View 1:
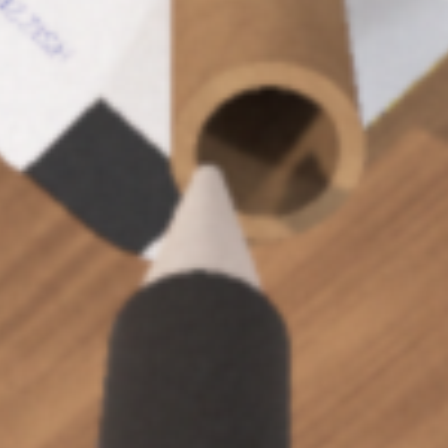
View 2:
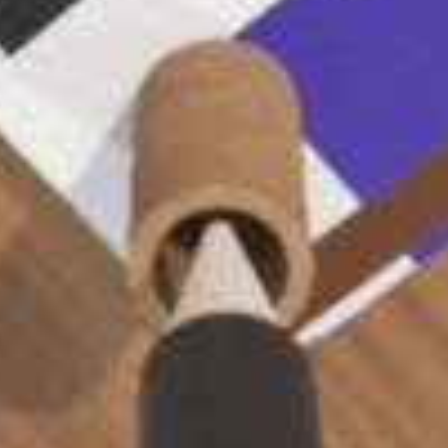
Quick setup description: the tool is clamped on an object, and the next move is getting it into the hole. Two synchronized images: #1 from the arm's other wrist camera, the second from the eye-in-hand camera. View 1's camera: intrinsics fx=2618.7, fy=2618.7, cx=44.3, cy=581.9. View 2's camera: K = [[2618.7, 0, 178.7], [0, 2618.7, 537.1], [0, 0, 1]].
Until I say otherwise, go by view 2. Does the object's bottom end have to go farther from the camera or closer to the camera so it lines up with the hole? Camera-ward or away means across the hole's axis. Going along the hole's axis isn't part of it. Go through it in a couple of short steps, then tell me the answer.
View 2: tip at (219, 234), hole at (220, 270)
View 1: tip at (207, 177), hole at (267, 152)
Let g be the gap along the axis, d the offset away from view 2's camera, and s the offset to the right in view 2
s ≈ 0.0 mm
In view 2 it looks -2.4 mm out along the axis: 0.45 g + 0.89 d = -2.4
In view 1 it looks -4.1 mm across the axis (right is positive): 1.0 d - 0.03 s = -4.1
Solving: g = 2.8 mm, d = -4.1 mm
Final answer: Farther
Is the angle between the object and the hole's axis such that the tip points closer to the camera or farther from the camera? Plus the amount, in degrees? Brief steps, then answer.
If it were straight, the object would be seen about 26° from end-on
It's seen about 24° from end-on
Its back end leans 26 - 24 = 2° closer to the camera, so its tip points farther from the camera
Final answer: 2° farther
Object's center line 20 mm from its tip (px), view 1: (200, 324)
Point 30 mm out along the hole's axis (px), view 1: (283, 380)
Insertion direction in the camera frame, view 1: [0.04, -0.58, 0.82]
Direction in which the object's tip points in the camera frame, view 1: [0.07, -0.57, 0.82]
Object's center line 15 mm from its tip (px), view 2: (224, 331)
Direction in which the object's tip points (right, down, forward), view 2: [-0.01, -0.51, 0.86]
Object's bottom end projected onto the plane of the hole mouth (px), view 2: (218, 217)
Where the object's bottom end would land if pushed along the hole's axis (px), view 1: (207, 159)
